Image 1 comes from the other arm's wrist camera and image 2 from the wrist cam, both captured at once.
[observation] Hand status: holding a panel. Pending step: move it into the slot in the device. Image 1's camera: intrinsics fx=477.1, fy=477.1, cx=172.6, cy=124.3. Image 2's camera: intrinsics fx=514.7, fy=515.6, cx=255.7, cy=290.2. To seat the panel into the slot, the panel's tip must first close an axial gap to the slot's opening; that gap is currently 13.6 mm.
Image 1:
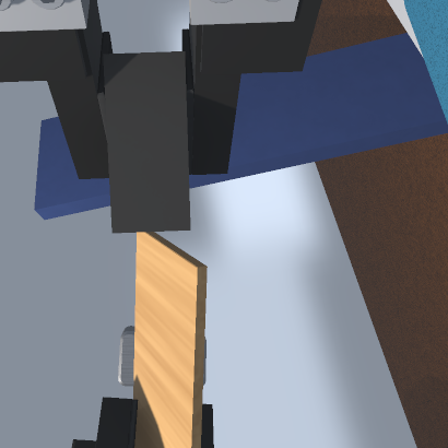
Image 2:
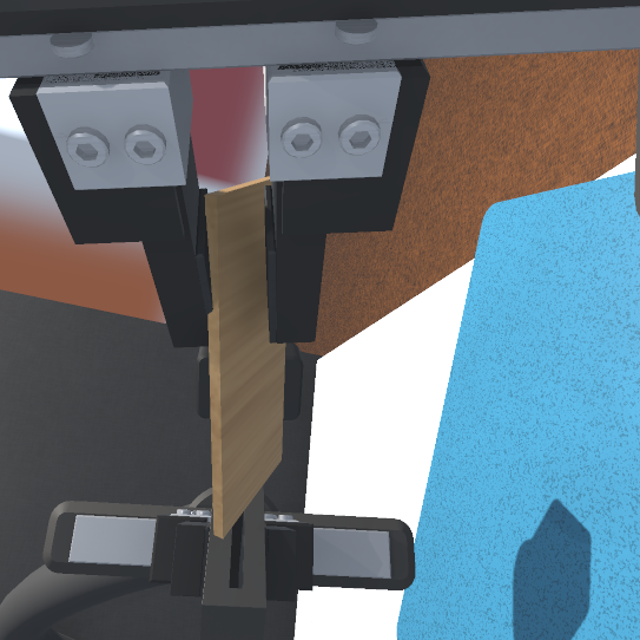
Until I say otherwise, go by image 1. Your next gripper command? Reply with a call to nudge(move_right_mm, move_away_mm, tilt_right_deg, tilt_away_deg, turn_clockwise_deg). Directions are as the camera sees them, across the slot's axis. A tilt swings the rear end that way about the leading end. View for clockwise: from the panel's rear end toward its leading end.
nudge(-2.7, 1.0, 4, 0, -28)

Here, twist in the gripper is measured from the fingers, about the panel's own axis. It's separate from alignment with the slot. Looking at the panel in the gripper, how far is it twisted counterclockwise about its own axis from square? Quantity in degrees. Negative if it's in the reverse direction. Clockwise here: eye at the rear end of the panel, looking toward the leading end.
-29

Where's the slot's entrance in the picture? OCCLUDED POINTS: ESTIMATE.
(156, 194)

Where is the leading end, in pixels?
(168, 243)

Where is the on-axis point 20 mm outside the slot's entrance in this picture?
(159, 265)

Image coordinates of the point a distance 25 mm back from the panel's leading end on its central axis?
(165, 332)

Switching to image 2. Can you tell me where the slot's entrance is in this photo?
(238, 533)

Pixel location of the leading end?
(250, 494)

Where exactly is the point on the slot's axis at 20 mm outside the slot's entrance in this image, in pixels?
(242, 477)

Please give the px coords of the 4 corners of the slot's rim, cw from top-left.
(234, 489), (245, 489), (243, 588), (229, 587)

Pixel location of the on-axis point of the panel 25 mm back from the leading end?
(251, 418)

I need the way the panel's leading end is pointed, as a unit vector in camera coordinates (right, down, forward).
[-0.01, 0.93, 0.36]

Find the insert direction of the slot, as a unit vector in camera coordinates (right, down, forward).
[-0.07, 0.93, 0.36]

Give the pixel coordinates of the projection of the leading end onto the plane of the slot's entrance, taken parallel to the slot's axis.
(247, 531)

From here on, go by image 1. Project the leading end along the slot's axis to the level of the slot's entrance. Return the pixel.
(166, 194)

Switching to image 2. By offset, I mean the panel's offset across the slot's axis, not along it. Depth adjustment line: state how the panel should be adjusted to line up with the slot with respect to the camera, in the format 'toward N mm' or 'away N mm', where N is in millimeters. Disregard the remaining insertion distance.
toward 1.1 mm
